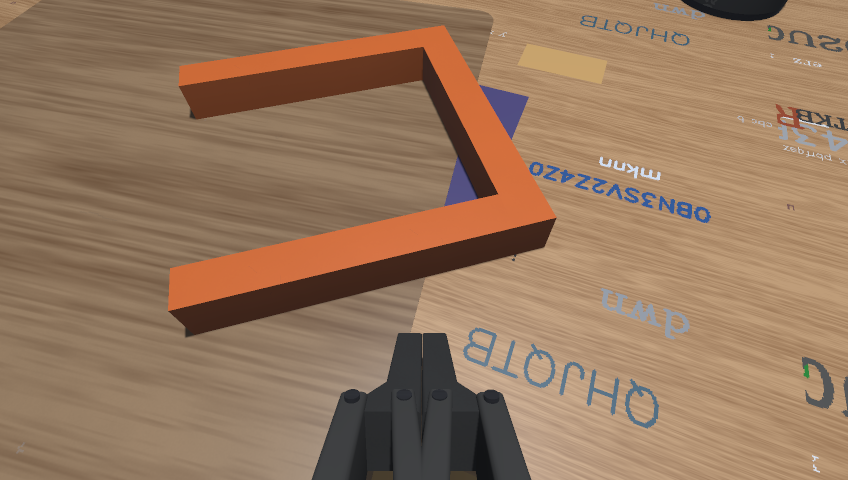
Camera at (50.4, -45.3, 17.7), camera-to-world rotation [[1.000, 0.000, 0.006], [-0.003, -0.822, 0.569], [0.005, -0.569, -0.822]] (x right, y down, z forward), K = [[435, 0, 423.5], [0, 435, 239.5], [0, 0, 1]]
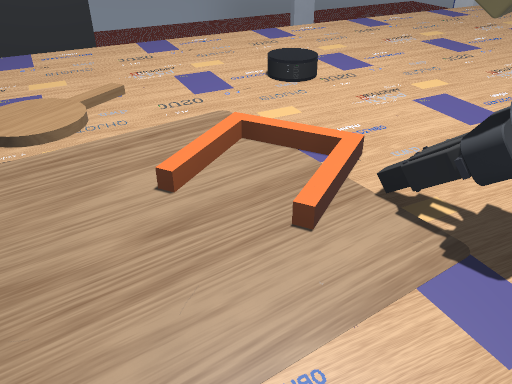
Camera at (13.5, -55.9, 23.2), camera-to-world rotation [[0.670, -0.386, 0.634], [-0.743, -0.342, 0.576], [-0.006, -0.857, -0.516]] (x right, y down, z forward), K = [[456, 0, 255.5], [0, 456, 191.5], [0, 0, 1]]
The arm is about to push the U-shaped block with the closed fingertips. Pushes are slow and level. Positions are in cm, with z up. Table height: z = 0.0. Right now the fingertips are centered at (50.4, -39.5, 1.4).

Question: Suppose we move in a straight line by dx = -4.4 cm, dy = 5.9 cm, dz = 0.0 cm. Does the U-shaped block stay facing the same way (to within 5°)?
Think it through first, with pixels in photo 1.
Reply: The push goes from (422, 357) to (326, 233).
In photo 1, it goes mostly up.
The center of mass is at (380, 141).
The push's line passes left of the center of mass.
Pushing up, left of the center of mass, turns it clockwise.
Answer: No.
